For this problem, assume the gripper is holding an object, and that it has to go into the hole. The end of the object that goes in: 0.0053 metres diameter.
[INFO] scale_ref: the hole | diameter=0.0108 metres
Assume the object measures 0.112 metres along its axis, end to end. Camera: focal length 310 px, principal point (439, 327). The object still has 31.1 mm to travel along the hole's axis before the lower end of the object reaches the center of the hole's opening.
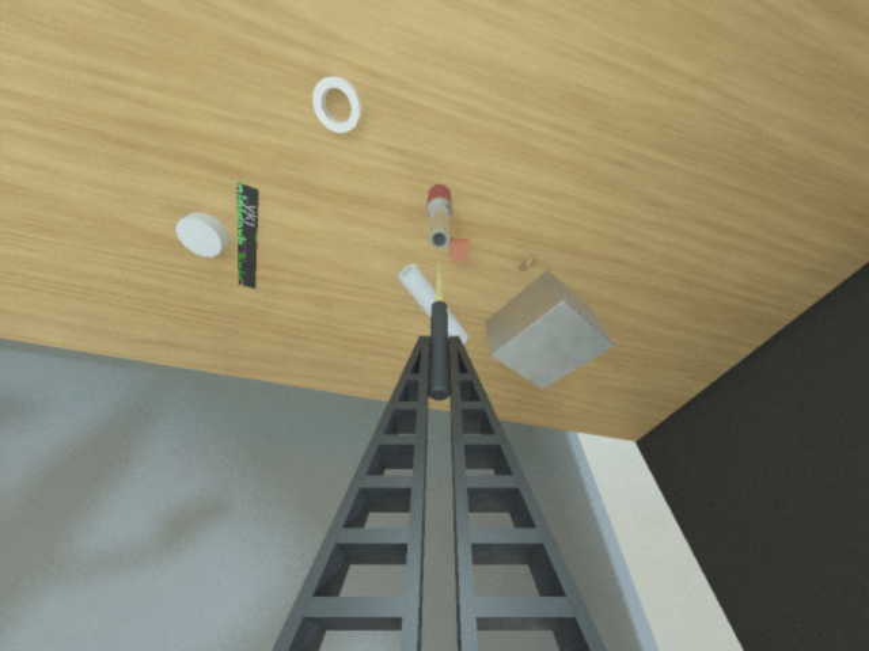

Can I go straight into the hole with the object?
Yes. It's lined up and straight, so push it straight in.
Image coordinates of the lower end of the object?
(439, 260)
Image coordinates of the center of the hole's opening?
(439, 239)
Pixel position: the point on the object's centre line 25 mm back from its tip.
(439, 280)
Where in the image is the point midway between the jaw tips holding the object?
(439, 345)
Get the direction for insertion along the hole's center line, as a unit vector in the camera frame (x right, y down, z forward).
[0.00, -0.64, 0.77]
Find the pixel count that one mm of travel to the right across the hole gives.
1.3
